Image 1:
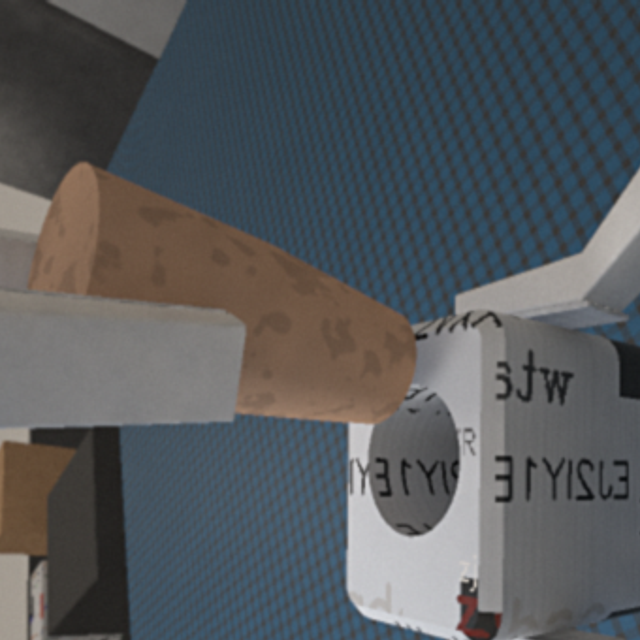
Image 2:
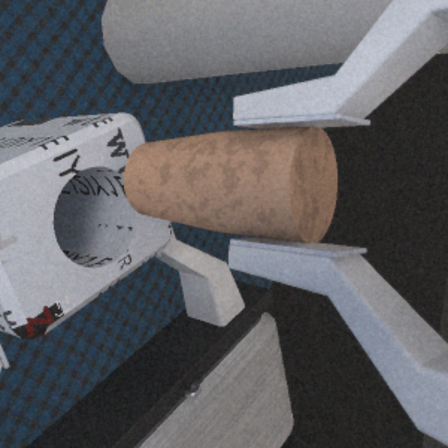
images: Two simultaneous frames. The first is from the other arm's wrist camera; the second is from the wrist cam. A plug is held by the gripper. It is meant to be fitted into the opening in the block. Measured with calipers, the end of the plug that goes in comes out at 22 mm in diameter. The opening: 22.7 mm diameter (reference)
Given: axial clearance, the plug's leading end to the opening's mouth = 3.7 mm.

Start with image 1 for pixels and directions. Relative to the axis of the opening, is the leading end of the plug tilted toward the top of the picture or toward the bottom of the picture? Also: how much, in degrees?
7° down
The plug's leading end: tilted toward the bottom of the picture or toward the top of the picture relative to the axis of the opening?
Down
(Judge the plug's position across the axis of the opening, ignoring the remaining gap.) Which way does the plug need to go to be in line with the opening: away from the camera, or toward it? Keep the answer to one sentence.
It needs to go toward the camera.
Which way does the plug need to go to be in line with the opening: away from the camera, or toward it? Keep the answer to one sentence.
It needs to go toward the camera.
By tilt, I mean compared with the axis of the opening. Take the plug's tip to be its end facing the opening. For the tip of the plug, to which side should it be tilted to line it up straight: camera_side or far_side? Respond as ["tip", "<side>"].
["tip", "camera_side"]
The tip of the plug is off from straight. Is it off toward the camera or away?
away
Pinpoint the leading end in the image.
(378, 367)
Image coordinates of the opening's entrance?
(410, 461)
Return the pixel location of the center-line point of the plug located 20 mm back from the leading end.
(255, 331)
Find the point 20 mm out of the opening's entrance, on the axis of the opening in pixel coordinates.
(287, 457)
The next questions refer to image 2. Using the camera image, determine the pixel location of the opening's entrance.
(98, 217)
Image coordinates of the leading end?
(149, 178)
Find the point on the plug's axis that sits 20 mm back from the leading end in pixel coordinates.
(219, 181)
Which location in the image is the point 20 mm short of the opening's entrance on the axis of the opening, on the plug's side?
(160, 223)
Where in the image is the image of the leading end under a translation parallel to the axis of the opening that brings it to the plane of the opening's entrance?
(139, 178)
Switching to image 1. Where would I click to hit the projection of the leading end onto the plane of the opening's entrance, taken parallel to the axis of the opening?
(398, 370)
